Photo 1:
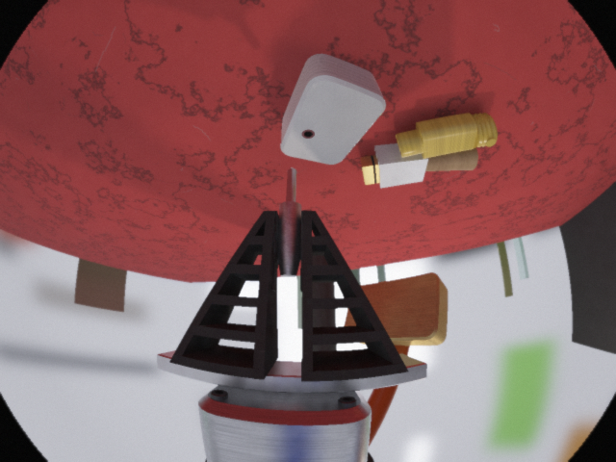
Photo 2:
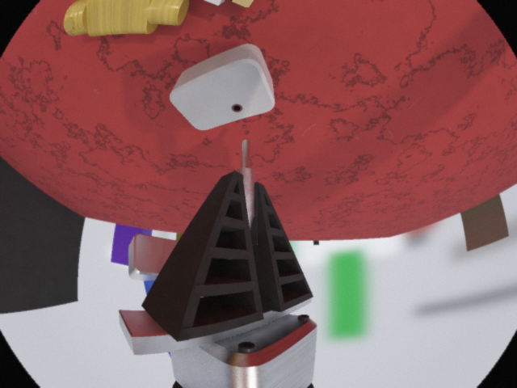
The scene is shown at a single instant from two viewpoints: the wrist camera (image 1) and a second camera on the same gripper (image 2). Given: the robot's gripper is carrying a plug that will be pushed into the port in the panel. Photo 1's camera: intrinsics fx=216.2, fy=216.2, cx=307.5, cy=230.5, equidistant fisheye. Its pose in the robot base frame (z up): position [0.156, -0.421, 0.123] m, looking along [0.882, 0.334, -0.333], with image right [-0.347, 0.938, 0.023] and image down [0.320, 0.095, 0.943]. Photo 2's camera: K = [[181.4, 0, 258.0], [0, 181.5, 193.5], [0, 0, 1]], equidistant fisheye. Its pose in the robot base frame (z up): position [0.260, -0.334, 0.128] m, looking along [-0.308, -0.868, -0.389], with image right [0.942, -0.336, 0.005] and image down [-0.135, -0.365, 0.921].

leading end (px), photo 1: (292, 169)
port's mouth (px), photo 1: (308, 134)
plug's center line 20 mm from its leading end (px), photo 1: (290, 211)
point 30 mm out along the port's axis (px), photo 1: (310, 186)
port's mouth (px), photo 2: (237, 108)
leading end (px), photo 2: (246, 141)
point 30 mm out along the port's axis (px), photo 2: (232, 149)
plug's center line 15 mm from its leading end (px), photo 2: (245, 166)
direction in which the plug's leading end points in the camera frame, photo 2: [0.00, -0.93, 0.36]
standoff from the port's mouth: 20.8 mm
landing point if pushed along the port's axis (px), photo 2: (247, 114)
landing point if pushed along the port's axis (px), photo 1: (292, 136)
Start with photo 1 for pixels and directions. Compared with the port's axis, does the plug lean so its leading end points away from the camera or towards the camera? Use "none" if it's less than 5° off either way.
none
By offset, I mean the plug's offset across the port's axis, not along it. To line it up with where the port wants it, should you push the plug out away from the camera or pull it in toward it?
Pull in
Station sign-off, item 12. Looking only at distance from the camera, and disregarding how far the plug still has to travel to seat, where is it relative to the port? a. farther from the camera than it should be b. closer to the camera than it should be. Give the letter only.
a
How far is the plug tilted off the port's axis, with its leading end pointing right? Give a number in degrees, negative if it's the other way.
1
